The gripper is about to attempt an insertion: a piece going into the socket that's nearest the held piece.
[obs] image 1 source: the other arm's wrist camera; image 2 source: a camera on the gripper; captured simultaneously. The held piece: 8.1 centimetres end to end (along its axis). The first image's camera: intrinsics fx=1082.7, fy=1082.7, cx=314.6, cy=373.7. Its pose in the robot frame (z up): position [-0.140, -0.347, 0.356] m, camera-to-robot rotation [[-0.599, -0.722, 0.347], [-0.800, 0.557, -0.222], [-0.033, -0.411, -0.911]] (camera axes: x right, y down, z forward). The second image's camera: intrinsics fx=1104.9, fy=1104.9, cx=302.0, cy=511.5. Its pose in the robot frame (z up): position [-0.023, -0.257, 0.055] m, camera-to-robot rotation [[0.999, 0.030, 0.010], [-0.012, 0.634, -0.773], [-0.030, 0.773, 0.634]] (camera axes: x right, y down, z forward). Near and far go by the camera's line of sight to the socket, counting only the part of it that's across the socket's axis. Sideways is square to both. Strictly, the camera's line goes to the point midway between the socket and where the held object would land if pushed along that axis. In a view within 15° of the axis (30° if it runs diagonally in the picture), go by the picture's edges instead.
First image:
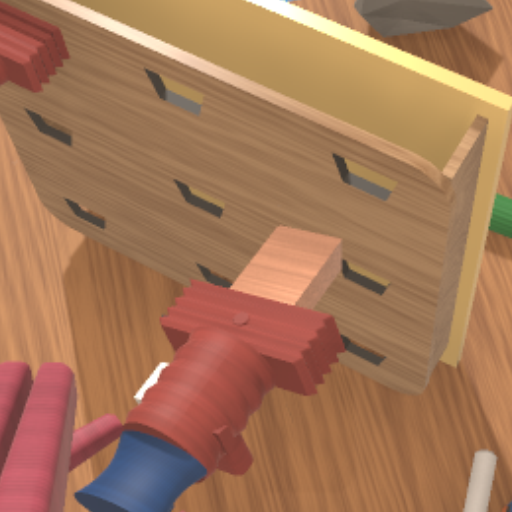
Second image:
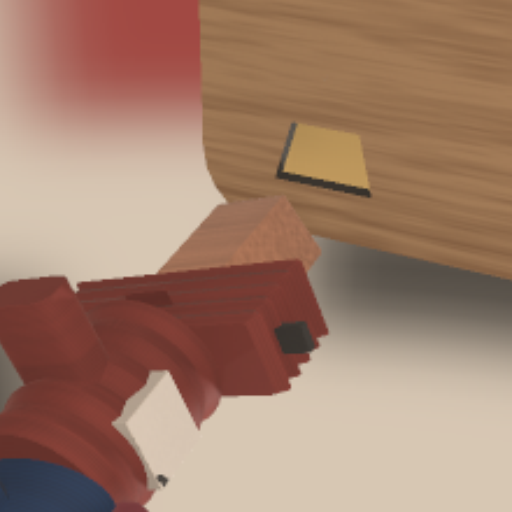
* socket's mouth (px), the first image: (364, 179)
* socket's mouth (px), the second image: (323, 158)

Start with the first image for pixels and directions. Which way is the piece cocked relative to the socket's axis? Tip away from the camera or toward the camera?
away

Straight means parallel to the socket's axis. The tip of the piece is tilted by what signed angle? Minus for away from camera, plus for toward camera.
-8°
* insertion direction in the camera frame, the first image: [0.50, -0.80, 0.34]
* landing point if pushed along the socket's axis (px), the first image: (364, 173)
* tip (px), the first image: (316, 247)
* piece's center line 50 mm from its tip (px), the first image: (201, 402)
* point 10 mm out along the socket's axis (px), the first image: (344, 209)

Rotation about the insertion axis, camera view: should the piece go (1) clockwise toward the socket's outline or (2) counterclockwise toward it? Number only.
1
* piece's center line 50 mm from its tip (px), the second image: (101, 423)
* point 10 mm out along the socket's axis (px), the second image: (300, 179)
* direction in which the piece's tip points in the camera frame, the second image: [0.40, -0.67, 0.62]

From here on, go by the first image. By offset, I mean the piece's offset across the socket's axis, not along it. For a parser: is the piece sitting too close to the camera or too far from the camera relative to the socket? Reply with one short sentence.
It is too close to the camera.

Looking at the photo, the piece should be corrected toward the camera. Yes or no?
No
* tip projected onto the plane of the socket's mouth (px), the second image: (323, 174)
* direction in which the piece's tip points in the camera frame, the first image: [0.50, -0.73, 0.46]
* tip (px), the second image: (263, 227)
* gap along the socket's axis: 24 mm
